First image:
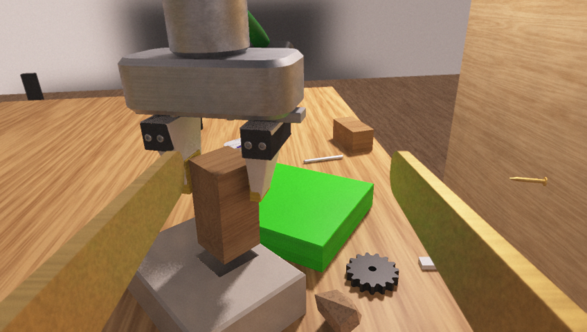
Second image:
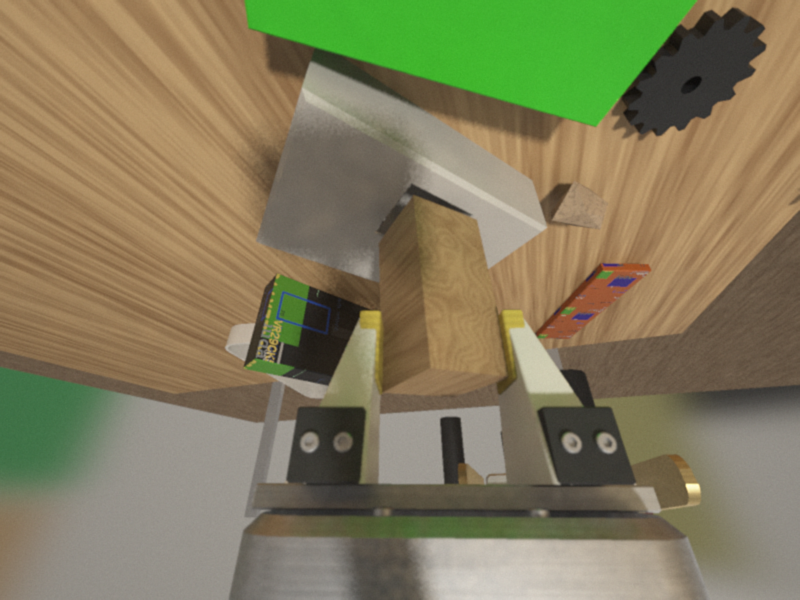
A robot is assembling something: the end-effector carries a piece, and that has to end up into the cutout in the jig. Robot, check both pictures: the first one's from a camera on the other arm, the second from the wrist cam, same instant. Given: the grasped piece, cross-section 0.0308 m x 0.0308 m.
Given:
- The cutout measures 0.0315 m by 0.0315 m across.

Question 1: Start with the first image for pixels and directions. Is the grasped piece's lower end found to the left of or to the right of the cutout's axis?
Right

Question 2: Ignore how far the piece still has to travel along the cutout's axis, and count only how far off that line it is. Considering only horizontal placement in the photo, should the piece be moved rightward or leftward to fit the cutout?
It should be moved leftward.

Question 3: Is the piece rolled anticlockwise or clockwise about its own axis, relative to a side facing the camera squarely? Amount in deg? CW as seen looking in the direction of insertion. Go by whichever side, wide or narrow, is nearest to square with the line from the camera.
35 deg anticlockwise

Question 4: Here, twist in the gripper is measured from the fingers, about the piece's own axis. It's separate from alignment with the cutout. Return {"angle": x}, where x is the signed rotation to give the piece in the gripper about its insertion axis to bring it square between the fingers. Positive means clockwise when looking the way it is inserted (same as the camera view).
{"angle": -30}

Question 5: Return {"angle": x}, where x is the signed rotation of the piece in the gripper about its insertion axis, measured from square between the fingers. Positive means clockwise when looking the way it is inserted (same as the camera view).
{"angle": 30}

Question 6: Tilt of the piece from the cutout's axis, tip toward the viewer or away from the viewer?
Away

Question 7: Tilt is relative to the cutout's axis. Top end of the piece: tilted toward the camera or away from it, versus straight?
Toward

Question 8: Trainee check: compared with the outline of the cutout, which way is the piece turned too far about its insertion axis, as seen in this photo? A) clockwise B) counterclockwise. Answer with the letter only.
B

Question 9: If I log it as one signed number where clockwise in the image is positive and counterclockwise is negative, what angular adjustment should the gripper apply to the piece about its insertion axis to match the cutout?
3°

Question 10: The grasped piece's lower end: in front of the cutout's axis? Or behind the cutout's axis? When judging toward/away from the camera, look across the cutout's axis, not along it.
Behind

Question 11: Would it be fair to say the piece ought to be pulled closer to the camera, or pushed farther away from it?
pulled

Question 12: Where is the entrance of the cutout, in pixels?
[226, 255]

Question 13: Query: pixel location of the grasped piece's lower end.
[228, 243]

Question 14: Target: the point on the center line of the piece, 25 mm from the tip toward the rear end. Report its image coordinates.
[226, 213]

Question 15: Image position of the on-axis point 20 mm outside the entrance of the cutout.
[223, 231]

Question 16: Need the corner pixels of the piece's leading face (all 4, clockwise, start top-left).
[197, 243], [232, 224], [259, 243], [224, 264]

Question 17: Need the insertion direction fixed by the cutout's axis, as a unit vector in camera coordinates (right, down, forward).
[0.03, 0.91, 0.41]

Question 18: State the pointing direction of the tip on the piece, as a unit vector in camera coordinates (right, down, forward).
[-0.02, 0.89, 0.46]

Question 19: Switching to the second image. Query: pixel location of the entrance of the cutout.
[422, 224]

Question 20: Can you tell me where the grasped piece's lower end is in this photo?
[426, 231]

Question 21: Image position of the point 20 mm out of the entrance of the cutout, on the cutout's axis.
[423, 259]

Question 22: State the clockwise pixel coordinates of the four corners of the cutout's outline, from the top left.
[412, 185], [472, 216], [430, 254], [375, 232]

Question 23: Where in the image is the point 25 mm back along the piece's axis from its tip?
[431, 280]

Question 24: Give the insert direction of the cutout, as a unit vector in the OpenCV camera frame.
[0.00, -0.86, 0.51]

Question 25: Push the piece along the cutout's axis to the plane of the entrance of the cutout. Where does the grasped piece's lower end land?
[425, 218]

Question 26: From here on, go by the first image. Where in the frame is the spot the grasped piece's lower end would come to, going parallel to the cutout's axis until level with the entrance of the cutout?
[229, 252]

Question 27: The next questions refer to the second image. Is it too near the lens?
Yes

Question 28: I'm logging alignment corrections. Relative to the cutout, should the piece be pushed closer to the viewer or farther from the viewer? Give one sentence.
It should be pushed farther from the viewer.

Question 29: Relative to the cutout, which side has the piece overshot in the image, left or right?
Right
